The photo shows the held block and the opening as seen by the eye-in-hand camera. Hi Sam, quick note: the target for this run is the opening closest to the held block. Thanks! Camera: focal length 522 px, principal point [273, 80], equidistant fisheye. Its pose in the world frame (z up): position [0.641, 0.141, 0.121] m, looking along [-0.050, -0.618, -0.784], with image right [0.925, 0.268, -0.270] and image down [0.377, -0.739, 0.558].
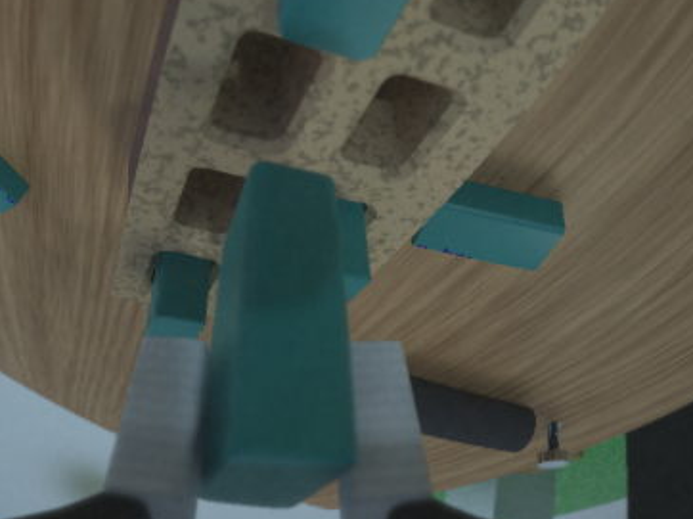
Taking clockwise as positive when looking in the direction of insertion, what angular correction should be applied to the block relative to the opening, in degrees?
3.4°
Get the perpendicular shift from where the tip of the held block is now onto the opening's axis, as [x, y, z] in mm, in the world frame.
[-4.3, 6.4, 1.3]
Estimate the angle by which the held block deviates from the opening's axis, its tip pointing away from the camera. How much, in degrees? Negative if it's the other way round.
10.4
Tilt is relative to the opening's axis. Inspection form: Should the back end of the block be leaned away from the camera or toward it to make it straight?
The back end should be leaned 10.4° away from the camera.
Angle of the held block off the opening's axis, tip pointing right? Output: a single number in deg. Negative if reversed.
0.7
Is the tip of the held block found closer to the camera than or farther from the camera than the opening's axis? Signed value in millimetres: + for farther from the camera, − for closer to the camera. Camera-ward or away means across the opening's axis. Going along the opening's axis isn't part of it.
7.3
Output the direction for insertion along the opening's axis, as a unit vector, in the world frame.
[-0.27, 0.02, -0.96]
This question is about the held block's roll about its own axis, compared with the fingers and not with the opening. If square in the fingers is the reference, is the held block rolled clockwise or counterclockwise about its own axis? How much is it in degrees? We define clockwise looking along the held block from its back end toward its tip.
clockwise, 15.3°
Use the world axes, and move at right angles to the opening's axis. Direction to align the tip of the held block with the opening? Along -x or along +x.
-x
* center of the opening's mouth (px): [262, 98]
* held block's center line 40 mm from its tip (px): [267, 462]
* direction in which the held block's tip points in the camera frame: [0.02, -0.50, 0.86]
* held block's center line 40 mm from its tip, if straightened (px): [270, 473]
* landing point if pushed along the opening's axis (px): [277, 128]
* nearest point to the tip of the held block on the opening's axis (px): [258, 189]
